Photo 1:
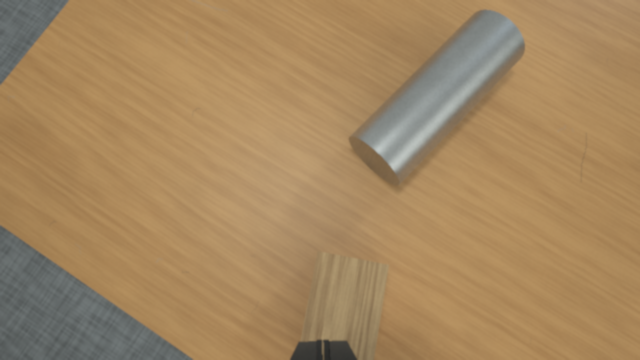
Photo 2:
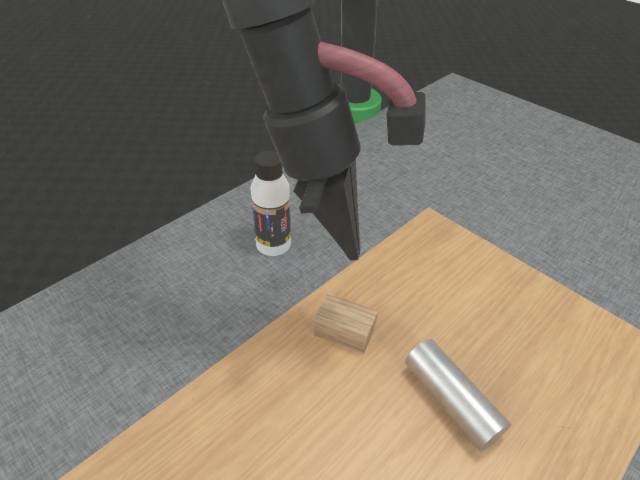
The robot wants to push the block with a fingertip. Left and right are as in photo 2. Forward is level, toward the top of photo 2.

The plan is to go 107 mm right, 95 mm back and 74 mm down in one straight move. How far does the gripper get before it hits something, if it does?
About 145 mm
